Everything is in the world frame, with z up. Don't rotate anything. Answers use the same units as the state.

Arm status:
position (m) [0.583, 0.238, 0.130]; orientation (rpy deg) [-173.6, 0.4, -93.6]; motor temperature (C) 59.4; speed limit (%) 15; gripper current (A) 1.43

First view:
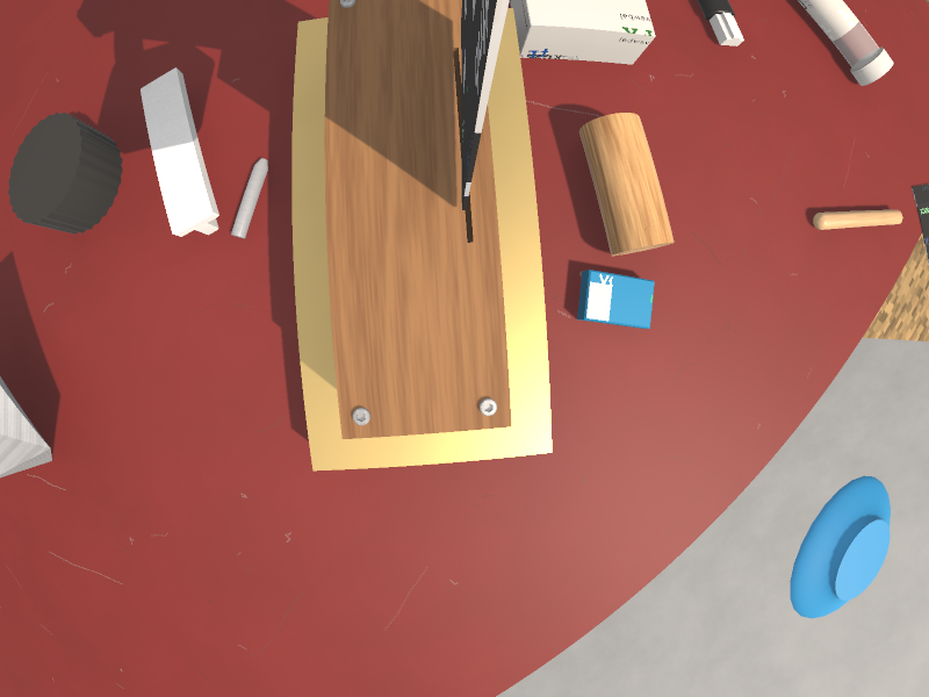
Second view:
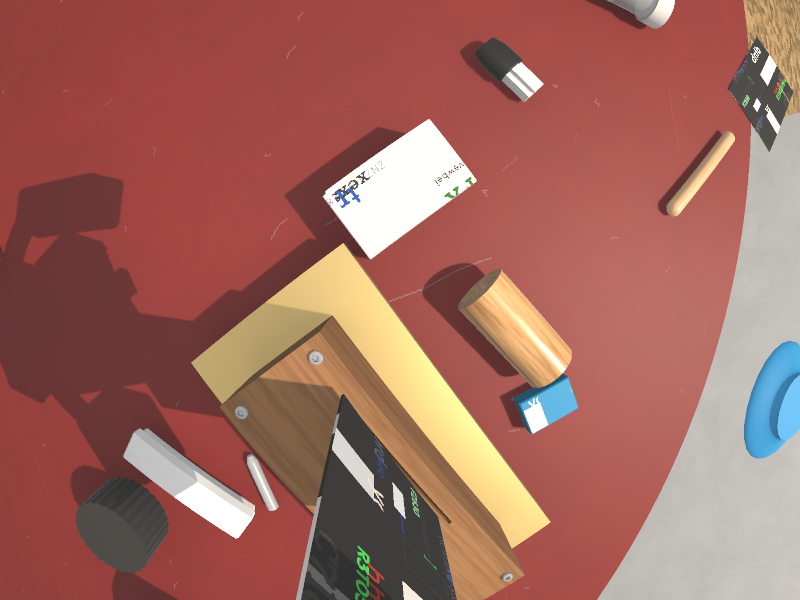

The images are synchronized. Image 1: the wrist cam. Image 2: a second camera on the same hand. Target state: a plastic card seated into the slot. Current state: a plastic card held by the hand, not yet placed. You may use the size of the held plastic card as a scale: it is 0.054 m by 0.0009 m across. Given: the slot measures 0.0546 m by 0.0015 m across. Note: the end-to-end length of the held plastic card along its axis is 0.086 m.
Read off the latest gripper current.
1.43 A
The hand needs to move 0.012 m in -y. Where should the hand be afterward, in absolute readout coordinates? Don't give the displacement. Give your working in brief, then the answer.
Now at [0.583, 0.238, 0.130]
Move by [0.000, -0.012, 0.000]
x: 0.583 + 0.000 = 0.583
y: 0.238 - 0.012 = 0.226
z: 0.130 + 0.000 = 0.130
So: [0.583, 0.226, 0.130]
